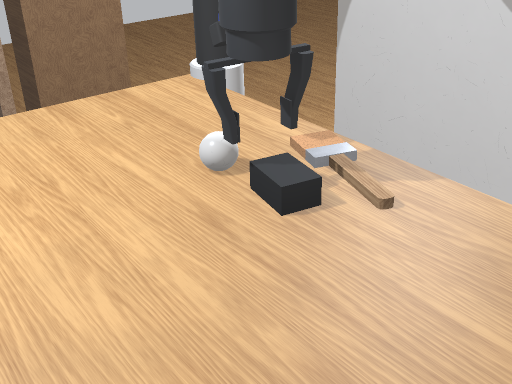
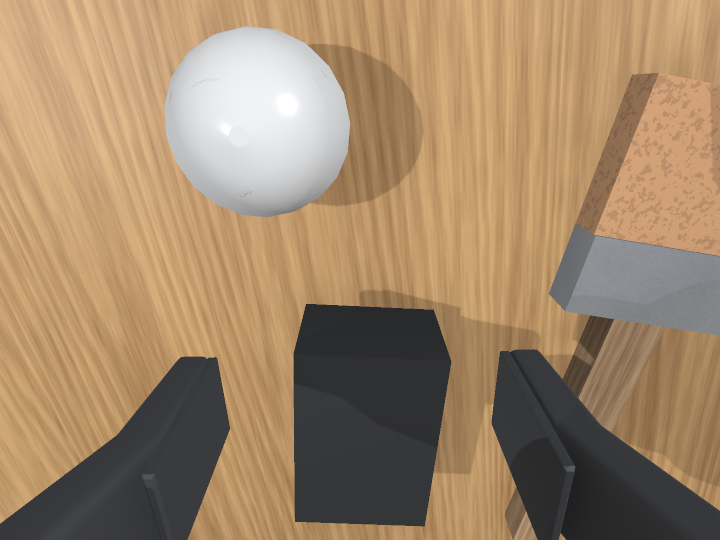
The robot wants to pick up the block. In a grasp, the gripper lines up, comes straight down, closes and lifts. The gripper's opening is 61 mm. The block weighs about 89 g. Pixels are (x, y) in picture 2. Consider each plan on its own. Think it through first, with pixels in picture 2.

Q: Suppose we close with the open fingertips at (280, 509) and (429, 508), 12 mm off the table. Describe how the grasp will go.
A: Way in: clear.
Between the pads: nothing. They close 6 mm to the side of it.
Answer: The fingers miss it, and close on air.

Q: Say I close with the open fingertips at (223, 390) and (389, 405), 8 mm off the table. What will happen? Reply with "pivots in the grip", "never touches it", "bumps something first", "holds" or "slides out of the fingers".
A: Way in: a finger hits the block at (403, 431).
Answer: bumps something first

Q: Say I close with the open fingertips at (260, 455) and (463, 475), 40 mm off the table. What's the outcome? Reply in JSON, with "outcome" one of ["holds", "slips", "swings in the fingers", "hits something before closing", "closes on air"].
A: Way in: clear.
Between the pads: nothing. They close 8 mm short of it.
Answer: {"outcome": "closes on air"}

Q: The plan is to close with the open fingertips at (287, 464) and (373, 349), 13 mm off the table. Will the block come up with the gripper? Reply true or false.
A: Way in: a finger hits the block at (350, 365).
Answer: false
